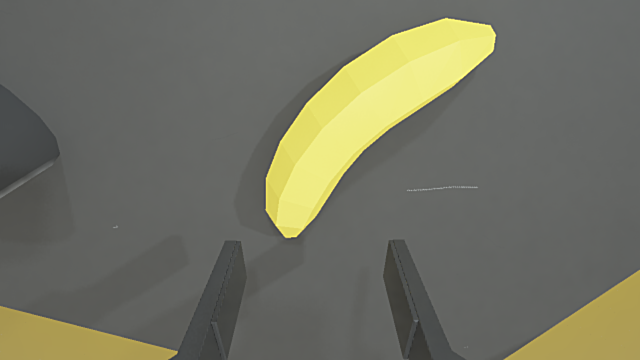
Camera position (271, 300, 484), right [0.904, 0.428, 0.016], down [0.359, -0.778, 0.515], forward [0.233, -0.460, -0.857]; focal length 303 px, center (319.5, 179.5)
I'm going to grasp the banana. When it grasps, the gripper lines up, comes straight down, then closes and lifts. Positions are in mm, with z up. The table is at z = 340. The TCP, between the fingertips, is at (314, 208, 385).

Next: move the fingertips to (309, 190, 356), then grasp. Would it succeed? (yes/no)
no

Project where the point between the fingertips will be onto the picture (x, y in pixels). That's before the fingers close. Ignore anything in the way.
(293, 240)
